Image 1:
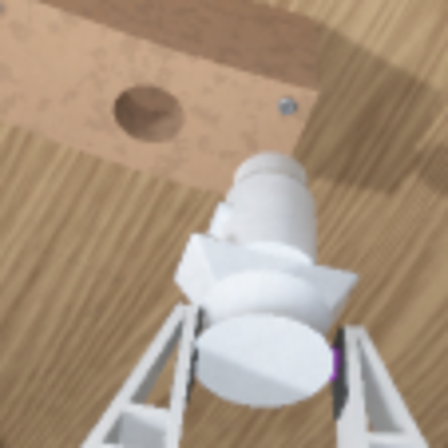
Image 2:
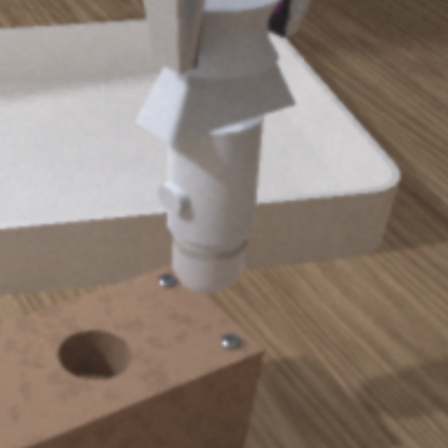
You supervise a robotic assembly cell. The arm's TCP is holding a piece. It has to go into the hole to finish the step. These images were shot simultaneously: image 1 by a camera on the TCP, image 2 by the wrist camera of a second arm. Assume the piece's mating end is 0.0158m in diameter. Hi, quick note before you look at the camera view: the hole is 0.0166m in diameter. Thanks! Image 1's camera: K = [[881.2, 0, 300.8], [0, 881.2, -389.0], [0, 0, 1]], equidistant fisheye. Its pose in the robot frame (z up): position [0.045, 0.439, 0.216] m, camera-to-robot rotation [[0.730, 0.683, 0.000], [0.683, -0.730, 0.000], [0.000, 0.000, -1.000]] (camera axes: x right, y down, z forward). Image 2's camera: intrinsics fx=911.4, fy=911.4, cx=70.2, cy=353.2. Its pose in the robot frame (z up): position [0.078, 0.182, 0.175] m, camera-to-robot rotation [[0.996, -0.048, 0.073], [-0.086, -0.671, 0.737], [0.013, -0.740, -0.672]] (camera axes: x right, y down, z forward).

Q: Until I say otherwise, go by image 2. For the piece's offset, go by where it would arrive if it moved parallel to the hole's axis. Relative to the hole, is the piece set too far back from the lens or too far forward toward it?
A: Too far back from the lens, 18.1 mm.
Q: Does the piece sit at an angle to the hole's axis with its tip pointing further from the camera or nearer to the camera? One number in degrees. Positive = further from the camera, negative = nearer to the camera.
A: -3
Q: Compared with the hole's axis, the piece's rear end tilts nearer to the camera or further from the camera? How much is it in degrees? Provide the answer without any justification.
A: 3° further
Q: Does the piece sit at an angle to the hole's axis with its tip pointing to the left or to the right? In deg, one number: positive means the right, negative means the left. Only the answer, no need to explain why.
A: +4
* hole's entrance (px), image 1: [148, 114]
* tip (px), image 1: [271, 175]
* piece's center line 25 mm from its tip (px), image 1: [268, 237]
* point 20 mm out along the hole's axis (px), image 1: [134, 162]
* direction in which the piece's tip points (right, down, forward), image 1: [-0.01, 0.09, 1.00]
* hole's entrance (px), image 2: [94, 354]
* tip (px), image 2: [207, 276]
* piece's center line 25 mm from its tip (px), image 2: [212, 177]
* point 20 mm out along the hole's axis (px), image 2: [97, 283]
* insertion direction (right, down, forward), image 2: [-0.01, 0.74, 0.67]
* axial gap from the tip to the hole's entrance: 0.0105 m
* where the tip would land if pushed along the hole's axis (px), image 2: [202, 312]
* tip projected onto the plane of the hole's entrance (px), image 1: [273, 150]
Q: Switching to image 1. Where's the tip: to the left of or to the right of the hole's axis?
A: right
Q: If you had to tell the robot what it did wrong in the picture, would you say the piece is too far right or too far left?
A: I'd say it's too far right.
